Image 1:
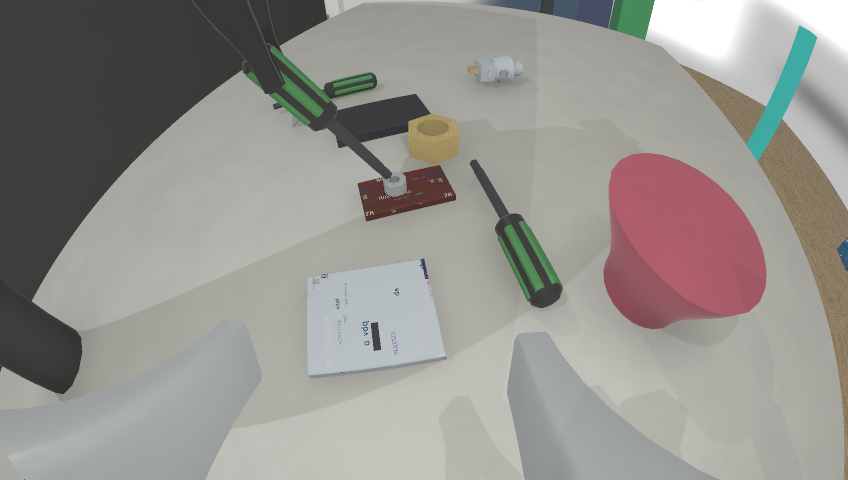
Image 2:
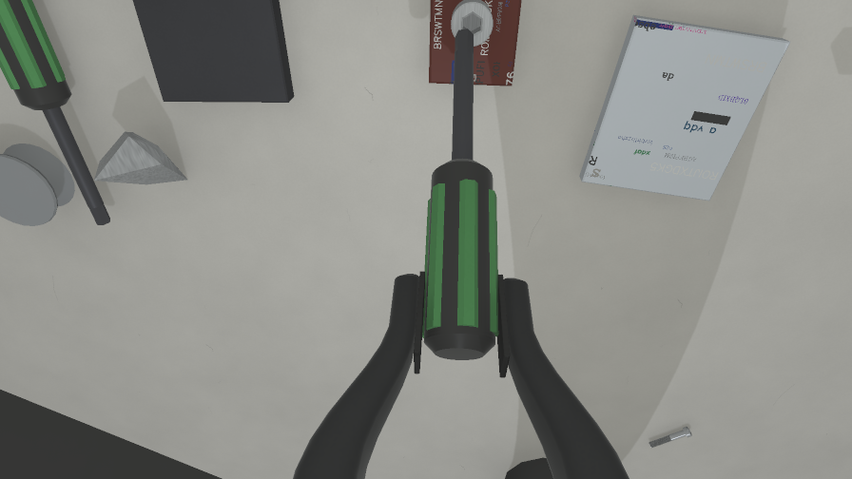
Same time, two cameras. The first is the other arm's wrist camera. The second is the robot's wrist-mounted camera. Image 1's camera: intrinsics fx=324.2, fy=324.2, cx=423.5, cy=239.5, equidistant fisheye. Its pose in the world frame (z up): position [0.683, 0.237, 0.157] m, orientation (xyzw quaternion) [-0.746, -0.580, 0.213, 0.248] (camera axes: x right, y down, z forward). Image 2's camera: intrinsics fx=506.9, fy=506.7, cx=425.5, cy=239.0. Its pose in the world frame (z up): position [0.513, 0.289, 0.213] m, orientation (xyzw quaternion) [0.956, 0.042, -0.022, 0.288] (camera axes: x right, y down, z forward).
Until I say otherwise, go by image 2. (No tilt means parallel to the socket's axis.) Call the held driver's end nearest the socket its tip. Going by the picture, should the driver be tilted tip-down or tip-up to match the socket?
tip-down
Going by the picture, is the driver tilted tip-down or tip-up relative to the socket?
tip-up
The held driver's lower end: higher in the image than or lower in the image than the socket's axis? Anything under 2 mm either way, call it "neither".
lower
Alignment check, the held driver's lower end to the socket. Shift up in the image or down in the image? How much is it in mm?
up, 3.2 mm
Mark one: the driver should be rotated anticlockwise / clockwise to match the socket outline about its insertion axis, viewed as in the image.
anticlockwise
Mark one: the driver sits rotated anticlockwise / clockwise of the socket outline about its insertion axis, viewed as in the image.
clockwise
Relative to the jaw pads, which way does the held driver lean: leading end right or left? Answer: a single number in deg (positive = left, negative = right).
0
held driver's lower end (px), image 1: (388, 175)
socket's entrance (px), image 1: (394, 178)
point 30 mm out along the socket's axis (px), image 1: (389, 141)
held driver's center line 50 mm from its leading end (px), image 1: (338, 130)
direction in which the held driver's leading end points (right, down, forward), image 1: [0.50, 0.39, 0.77]
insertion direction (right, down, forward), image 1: [0.03, 0.62, 0.79]
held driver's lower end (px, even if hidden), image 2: (464, 35)
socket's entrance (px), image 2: (472, 24)
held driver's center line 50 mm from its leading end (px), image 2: (462, 146)
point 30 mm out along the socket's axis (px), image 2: (472, 43)
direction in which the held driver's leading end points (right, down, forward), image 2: [0.04, -0.90, 0.44]
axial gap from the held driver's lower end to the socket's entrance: 1.5 mm
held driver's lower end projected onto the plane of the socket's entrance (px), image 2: (464, 34)
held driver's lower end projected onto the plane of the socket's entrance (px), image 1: (388, 177)
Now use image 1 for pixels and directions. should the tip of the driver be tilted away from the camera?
no
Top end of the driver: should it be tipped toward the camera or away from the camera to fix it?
away
